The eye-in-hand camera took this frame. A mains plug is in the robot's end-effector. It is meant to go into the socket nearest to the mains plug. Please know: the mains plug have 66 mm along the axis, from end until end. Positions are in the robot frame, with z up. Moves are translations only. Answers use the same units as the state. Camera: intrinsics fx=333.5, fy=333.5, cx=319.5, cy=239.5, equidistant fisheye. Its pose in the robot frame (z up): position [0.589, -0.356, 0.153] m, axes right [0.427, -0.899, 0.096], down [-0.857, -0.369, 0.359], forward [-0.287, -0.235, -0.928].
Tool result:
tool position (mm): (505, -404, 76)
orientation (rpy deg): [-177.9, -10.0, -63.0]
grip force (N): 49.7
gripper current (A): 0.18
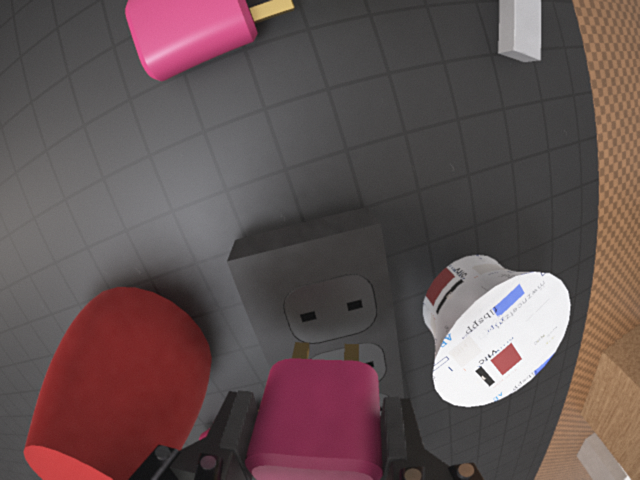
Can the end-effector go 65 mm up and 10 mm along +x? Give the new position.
(515, -404, 141)

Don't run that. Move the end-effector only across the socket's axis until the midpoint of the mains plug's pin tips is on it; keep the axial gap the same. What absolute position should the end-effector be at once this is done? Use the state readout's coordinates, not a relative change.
(517, -402, 76)
